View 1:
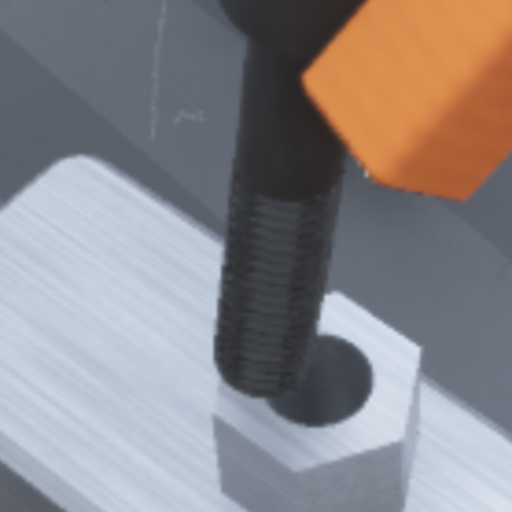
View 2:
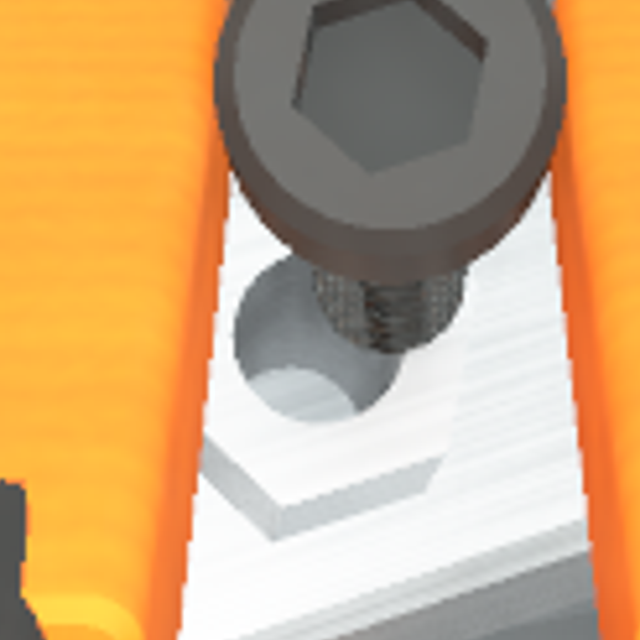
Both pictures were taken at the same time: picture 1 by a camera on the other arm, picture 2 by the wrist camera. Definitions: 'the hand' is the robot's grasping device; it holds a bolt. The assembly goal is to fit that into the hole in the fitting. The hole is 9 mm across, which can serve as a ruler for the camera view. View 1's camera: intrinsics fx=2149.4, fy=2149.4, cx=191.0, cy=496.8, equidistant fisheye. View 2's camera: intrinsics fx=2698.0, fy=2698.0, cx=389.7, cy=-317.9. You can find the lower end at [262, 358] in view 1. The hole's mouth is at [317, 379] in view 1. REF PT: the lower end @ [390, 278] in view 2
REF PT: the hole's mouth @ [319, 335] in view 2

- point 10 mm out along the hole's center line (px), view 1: [313, 303]
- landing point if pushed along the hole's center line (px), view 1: [262, 363]
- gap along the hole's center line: 0.6 mm
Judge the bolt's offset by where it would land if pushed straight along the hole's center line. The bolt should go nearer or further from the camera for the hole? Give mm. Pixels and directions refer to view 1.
Nearer, 1.9 mm.
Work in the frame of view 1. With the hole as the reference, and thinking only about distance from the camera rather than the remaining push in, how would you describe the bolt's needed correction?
Closer to the camera
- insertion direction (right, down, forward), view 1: [0.07, 0.52, 0.85]
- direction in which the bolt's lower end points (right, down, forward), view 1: [-0.05, 0.50, 0.87]
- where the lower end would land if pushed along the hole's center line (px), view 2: [389, 281]
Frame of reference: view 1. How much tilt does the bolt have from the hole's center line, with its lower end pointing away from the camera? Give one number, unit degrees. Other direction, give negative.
+2
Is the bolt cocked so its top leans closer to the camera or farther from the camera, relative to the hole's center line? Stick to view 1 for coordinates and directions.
closer
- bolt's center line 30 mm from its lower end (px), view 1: [296, 113]
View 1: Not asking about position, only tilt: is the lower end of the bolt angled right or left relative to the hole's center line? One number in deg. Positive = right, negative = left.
-7
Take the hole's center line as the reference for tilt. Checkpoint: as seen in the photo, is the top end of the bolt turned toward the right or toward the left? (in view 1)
right
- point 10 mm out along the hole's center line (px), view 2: [332, 290]
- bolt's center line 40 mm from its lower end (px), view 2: [390, 128]
